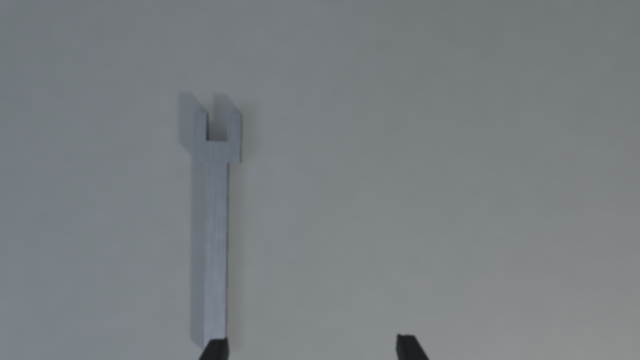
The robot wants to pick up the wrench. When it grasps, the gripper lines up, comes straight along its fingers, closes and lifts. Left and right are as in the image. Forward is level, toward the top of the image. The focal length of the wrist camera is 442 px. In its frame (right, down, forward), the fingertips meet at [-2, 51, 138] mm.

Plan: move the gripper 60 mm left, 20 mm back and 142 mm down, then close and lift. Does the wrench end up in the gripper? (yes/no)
yes

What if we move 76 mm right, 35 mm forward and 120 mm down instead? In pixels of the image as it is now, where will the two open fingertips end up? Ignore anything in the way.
[397, 191] and [487, 190]

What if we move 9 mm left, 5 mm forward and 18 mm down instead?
[211, 306] and [359, 303]

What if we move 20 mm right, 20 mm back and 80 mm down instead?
[300, 310] and [404, 308]
